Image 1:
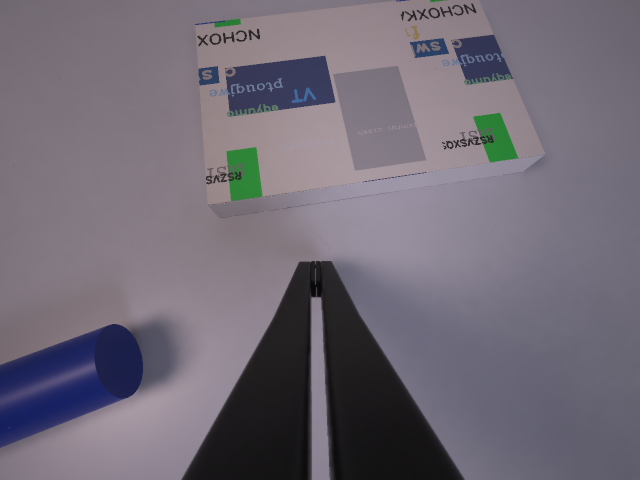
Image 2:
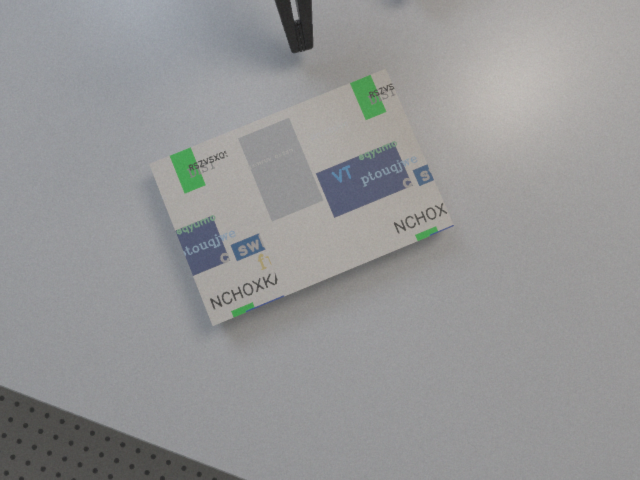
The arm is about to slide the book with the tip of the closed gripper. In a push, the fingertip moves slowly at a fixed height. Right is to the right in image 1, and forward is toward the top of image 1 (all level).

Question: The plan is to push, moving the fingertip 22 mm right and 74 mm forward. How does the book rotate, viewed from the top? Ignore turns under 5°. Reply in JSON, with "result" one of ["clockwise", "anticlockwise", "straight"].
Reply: {"result": "straight"}

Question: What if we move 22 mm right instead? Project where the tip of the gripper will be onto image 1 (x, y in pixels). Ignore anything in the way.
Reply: (358, 268)

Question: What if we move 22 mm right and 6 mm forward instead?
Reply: (358, 257)

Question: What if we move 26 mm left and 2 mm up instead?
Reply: (262, 268)

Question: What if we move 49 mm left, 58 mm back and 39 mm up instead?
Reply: (163, 420)
